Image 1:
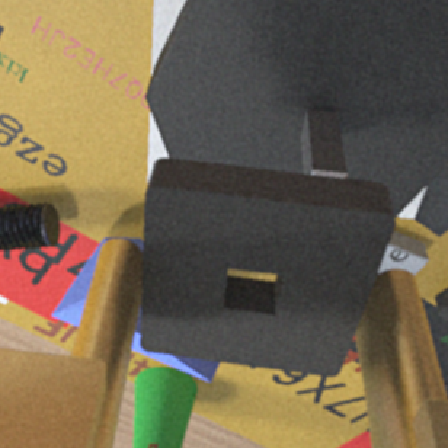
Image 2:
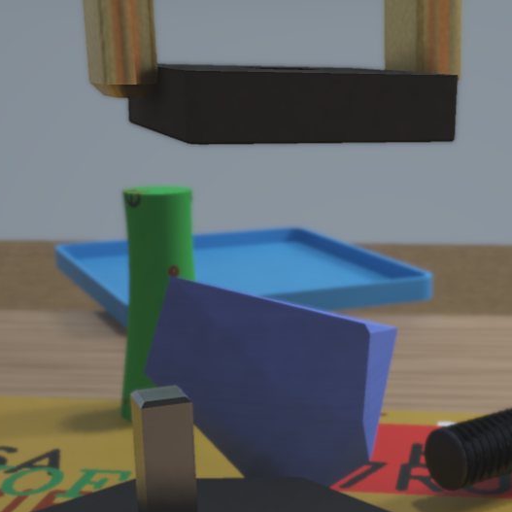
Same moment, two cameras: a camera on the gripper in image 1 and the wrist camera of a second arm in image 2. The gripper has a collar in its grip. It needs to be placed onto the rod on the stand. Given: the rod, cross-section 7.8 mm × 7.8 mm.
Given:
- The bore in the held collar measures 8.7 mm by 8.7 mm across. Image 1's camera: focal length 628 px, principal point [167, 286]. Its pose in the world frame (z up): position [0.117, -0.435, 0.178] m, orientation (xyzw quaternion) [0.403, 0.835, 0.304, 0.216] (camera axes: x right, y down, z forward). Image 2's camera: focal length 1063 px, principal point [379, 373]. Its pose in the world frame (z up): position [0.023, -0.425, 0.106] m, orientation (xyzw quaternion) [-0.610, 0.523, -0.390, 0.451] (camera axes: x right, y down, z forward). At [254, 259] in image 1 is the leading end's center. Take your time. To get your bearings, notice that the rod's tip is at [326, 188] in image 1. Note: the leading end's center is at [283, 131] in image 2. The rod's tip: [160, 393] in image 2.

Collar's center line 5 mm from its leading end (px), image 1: [253, 278]
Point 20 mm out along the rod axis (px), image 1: [332, 243]
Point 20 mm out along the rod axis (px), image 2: [152, 263]
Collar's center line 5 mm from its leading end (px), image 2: [283, 95]
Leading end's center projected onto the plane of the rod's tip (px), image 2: [289, 397]
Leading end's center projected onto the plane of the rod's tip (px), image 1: [256, 142]
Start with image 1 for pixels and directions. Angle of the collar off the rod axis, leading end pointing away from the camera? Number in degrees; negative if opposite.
1.0
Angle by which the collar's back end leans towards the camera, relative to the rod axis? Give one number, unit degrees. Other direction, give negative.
1.0
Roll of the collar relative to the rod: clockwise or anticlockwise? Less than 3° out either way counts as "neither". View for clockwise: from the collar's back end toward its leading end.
neither
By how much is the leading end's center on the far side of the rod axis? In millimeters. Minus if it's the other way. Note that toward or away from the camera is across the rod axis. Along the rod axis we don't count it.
-14
